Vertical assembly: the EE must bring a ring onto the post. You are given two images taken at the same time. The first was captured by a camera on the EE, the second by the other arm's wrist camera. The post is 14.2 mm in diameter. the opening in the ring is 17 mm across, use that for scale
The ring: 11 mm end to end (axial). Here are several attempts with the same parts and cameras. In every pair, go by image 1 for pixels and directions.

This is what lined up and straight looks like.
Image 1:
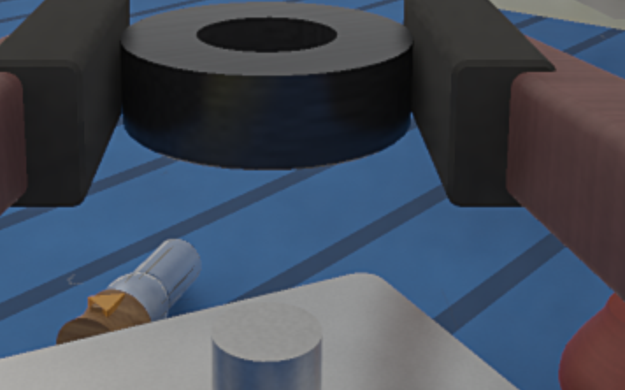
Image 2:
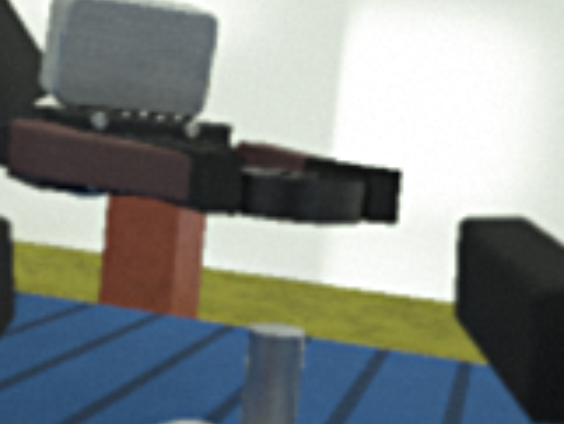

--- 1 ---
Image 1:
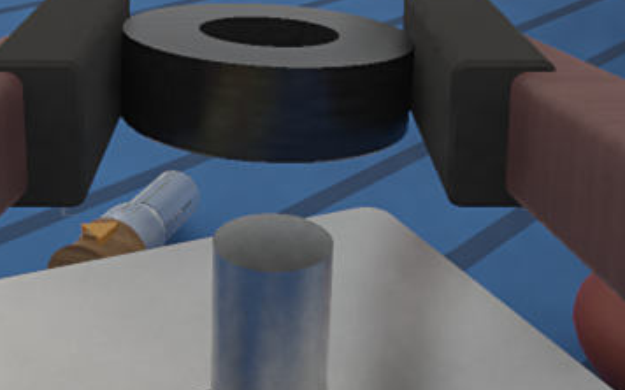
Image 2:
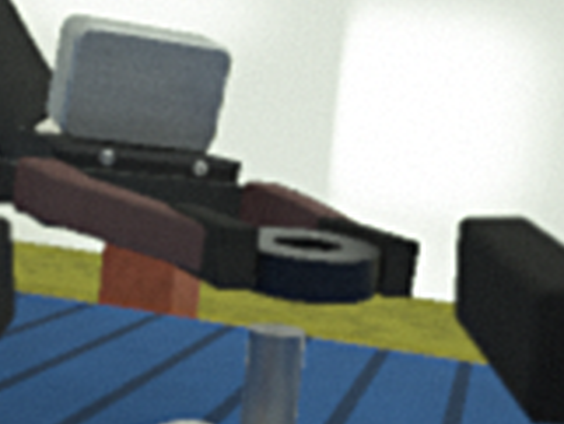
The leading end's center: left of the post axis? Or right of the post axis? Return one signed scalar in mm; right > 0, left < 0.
-1.5

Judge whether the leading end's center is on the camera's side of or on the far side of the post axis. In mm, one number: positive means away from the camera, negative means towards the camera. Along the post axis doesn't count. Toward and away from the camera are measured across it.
7.8

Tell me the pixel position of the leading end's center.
[264, 115]

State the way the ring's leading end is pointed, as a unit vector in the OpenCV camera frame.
[-0.06, 0.98, 0.16]

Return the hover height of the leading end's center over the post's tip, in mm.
12.7 mm

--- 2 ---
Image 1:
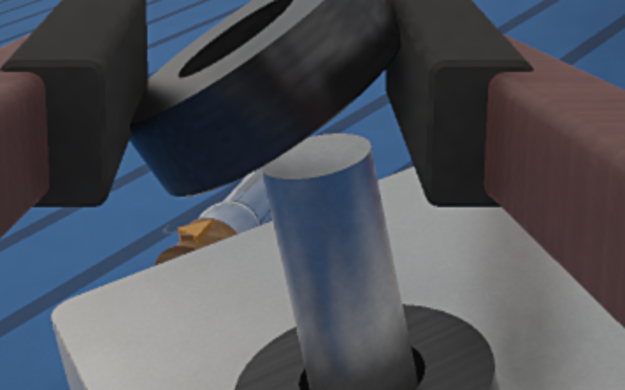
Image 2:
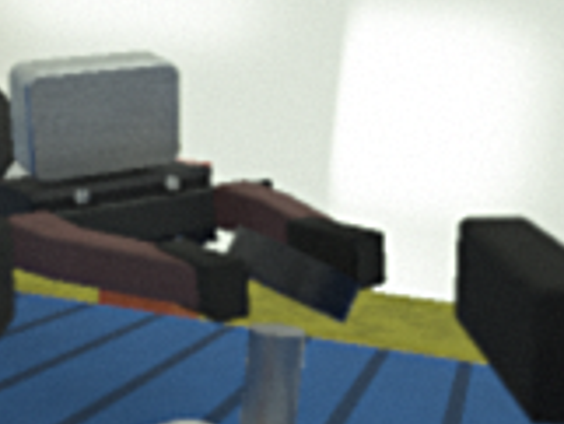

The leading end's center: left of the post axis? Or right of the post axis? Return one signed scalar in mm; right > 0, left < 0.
-2.5

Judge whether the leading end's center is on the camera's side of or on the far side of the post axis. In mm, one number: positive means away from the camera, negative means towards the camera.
-3.6

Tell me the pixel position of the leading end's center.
[284, 105]

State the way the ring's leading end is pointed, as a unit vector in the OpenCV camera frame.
[0.56, 0.82, 0.13]

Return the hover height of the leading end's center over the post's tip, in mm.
8.4 mm
